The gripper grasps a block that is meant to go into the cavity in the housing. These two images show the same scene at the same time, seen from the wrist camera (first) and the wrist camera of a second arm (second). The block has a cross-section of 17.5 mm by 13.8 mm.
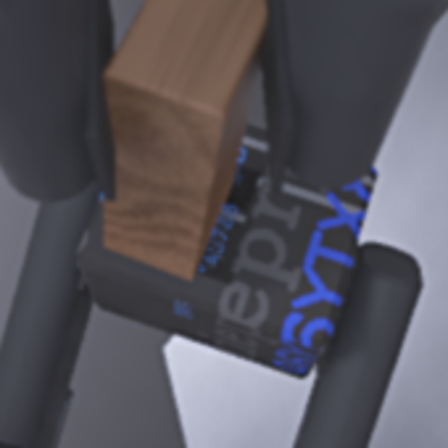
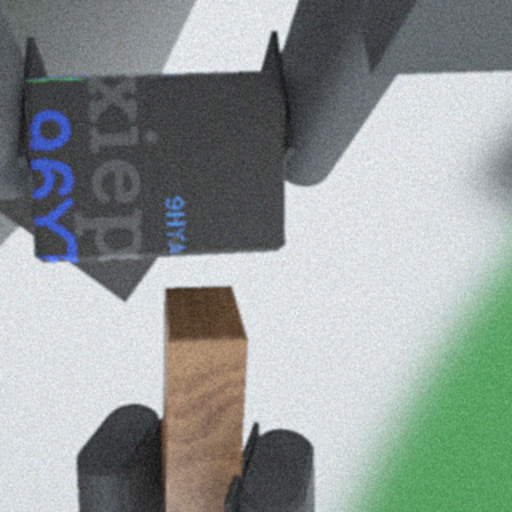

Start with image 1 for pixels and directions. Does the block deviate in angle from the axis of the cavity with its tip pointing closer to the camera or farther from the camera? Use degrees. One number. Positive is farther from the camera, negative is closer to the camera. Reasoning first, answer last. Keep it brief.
If it were straight, the block would be seen about 19° from end-on
It's seen about 26° from end-on
Its tail end leans 26 - 19 = 7° farther from the camera, so its tip points closer to the camera
=> -7
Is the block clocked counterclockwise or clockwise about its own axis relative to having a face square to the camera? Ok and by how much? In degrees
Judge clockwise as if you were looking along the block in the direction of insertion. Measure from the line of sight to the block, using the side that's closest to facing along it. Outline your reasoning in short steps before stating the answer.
Across its tip, its midline runs from (130, 199) to (210, 230)
Square to the camera, that would run from (127, 209) to (212, 220)
So it's rolled about 15° clockwise
=> 15° clockwise
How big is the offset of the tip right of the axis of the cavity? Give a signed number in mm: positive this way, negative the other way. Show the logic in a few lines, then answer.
Tip at (169, 215), cavity at (200, 205)
Gap along the axis ≈ 12.9 mm
Pushed straight in, it lands at (172, 240)
Its miss has a component of 29.5 px left
Scale that way ≈ 6.13 px/mm
Offset = 29.5 / 6.13 = 4.8 mm
=> -4.8
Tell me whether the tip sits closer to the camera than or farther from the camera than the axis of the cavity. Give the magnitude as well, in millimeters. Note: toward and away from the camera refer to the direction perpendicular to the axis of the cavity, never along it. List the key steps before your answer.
Image 1: tip at (169, 215), cavity at (200, 205)
Image 2: tip at (203, 309), cavity at (187, 231)
Let g be the gap along the axis, d the offset away from image 1's camera, and s the offset to the right in image 1
s ≈ -4.8 mm
In image 1 it looks -1.4 mm out along the axis: 0.32 g + 0.94 d + 0.04 s = -1.4
In image 2 it looks 14.3 mm out along the axis: 0.96 g - 0.26 d - 0.1 s = 14.3
Solving: g = 12.9 mm, d = -5.7 mm
=> 5.7 mm closer
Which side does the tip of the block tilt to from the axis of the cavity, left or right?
left
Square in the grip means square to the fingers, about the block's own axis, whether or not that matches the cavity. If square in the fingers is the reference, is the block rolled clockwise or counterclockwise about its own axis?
clockwise
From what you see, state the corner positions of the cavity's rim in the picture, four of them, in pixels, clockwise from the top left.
(176, 140), (262, 168), (225, 273), (135, 242)
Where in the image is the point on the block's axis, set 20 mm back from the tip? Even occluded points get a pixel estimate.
(178, 148)
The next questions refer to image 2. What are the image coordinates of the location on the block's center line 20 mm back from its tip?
(200, 400)
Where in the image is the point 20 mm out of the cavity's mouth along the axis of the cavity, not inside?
(190, 330)
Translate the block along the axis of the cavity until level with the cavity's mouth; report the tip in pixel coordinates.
(201, 242)
